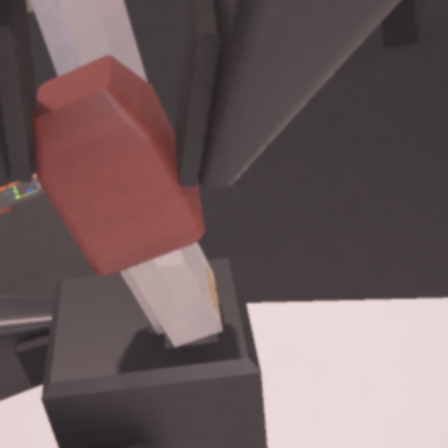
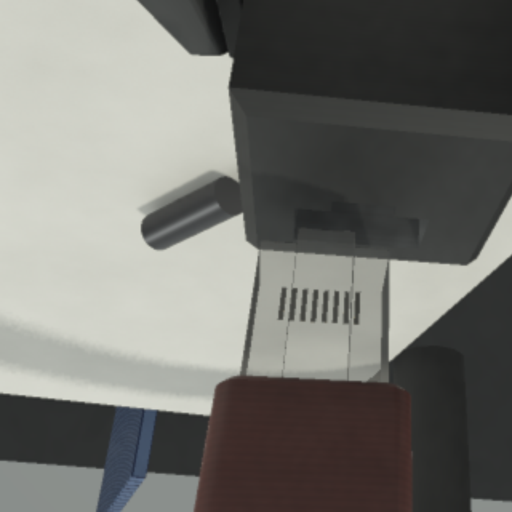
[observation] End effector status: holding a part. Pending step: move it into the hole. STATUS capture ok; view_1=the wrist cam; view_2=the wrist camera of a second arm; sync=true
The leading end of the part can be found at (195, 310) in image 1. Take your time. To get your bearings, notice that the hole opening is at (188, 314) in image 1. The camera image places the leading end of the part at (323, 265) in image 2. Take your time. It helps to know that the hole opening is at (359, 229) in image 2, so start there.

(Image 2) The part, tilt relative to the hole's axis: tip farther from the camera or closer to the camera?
Farther
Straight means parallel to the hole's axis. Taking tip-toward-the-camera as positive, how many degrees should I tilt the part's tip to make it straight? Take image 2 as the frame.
16 degrees
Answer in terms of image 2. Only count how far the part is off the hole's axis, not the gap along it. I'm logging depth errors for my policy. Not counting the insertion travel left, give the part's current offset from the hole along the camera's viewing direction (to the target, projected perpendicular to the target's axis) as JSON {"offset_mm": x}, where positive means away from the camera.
{"offset_mm": 1.0}
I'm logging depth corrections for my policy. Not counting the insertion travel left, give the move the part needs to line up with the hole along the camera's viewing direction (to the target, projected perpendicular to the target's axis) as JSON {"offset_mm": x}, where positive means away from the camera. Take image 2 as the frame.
{"offset_mm": -1.0}
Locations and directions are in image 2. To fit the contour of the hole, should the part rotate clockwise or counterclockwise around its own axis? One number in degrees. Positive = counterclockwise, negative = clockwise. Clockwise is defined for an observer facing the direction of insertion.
0
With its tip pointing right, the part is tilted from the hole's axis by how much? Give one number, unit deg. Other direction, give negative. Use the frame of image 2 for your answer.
-1
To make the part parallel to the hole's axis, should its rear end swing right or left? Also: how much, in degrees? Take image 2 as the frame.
Left, 1°
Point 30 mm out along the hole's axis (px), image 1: (158, 124)
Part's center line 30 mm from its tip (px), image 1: (95, 127)
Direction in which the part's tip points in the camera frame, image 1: [0.41, 0.75, 0.52]
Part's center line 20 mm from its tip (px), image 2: (306, 483)
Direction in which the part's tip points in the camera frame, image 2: [-0.02, -0.70, 0.72]
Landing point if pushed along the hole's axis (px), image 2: (326, 231)
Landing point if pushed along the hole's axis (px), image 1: (198, 328)
